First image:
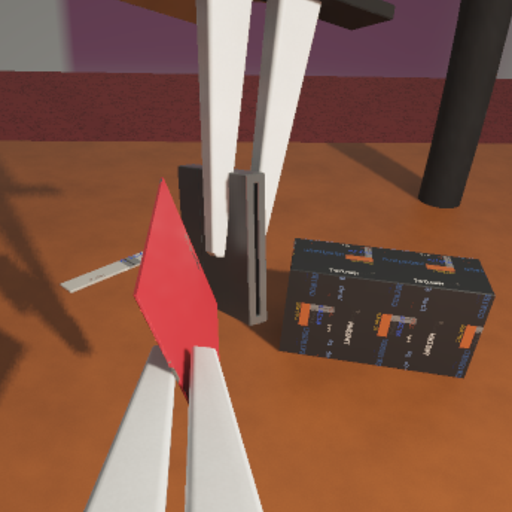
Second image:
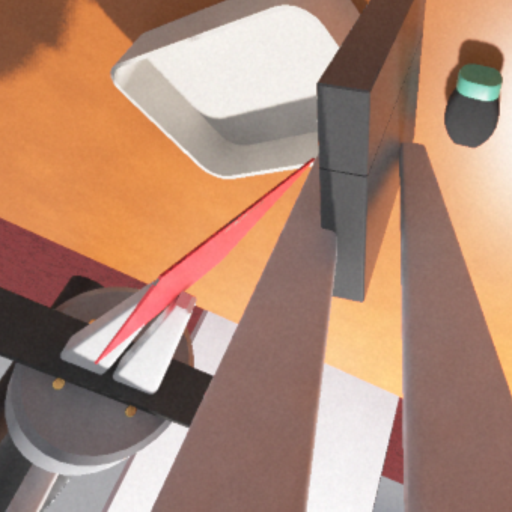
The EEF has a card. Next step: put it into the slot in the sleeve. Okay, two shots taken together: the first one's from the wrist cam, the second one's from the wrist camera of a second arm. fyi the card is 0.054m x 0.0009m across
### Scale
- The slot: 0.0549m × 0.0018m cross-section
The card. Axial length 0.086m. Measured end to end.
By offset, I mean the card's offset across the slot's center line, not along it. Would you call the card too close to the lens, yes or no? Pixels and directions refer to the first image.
Yes

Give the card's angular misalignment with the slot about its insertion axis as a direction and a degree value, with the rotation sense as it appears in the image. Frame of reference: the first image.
anticlockwise 20 deg

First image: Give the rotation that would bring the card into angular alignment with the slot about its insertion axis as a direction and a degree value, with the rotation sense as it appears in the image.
clockwise 20 deg

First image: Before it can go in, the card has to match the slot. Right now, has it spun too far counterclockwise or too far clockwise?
counterclockwise

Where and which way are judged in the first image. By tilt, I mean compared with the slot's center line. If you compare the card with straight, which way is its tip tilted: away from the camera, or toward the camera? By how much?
Away from the camera, 26 degrees

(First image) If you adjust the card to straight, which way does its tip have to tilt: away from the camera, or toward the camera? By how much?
Toward the camera, 26 degrees

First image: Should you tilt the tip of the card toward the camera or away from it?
toward

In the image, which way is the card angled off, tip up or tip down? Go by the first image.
Tip up

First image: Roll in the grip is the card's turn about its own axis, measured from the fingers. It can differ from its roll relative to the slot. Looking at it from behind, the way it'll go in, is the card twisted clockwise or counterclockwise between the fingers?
counterclockwise

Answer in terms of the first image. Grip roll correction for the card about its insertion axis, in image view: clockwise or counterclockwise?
clockwise
